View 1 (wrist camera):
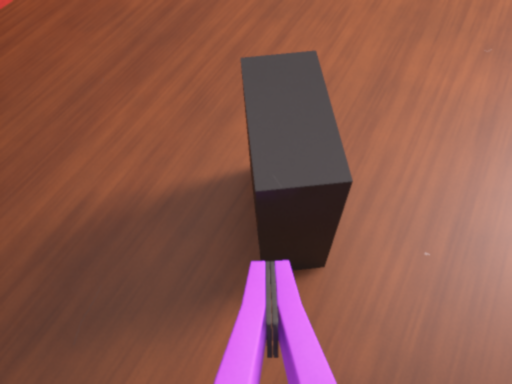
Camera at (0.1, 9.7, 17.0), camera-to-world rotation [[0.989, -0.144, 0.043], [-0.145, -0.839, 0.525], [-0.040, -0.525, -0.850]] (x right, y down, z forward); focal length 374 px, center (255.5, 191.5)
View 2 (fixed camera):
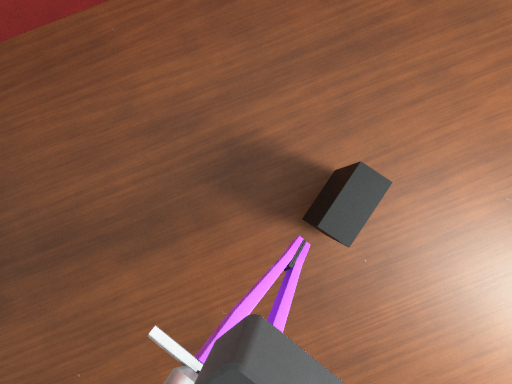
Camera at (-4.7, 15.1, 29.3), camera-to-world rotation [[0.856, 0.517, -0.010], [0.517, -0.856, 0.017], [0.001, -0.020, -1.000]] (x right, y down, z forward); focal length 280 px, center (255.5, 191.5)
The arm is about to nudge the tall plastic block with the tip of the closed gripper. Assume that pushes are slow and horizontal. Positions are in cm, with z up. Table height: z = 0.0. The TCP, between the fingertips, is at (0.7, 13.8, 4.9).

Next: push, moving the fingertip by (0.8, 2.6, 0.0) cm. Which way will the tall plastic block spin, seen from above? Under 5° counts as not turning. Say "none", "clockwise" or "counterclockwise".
none
